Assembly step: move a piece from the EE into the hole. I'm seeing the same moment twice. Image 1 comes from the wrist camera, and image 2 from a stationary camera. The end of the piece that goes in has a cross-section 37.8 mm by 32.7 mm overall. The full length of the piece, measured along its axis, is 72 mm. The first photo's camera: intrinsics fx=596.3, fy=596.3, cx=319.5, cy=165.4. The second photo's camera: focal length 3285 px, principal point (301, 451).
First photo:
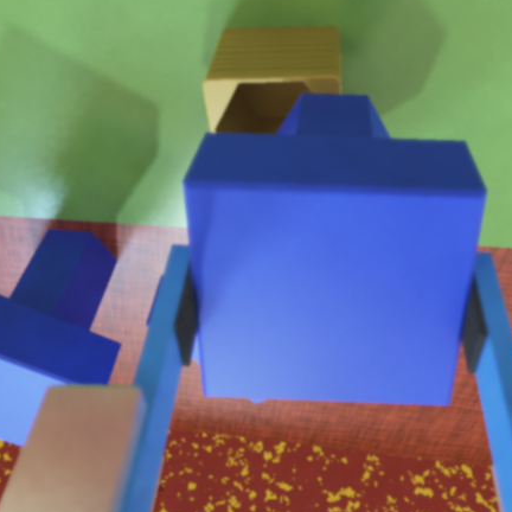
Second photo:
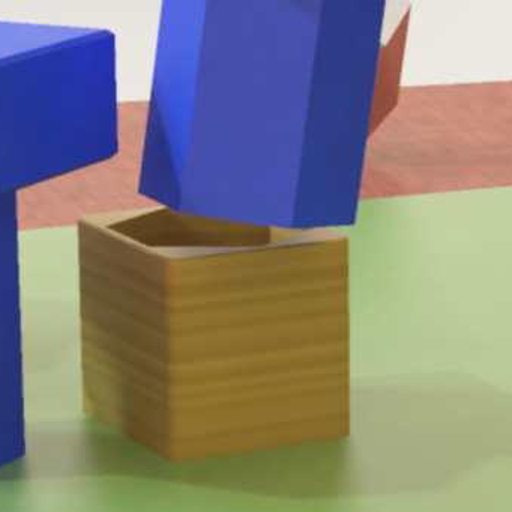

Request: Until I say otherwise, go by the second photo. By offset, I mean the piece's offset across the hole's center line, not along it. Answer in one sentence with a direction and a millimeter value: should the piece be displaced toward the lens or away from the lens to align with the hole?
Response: It should be displaced 16.7 mm away from the lens.
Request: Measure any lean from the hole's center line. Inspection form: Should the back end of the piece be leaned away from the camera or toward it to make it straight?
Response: The back end should be leaned 4° toward the camera.
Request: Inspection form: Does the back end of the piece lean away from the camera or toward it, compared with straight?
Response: The back end leans 4° away from the camera.
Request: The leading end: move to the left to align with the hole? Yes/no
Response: Yes
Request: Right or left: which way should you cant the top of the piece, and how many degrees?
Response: Left, 8 degrees
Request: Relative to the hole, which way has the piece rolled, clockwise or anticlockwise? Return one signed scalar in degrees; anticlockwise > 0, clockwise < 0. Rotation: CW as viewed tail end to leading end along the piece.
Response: -3
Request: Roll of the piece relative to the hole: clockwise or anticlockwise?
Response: Clockwise
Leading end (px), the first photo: (333, 145)
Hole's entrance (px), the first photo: (275, 129)
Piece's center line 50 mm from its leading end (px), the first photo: (331, 241)
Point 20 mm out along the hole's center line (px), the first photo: (269, 168)
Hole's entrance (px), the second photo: (211, 226)
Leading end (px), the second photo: (246, 209)
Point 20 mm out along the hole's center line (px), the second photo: (209, 114)
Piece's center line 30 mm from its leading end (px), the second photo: (269, 34)
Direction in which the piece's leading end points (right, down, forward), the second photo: [-0.13, 0.97, 0.20]
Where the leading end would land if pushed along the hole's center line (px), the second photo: (246, 246)
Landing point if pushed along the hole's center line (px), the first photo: (333, 133)
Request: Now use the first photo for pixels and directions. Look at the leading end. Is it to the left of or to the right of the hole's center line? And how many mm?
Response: Right, 17.8 mm
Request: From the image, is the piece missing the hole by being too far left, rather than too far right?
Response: No
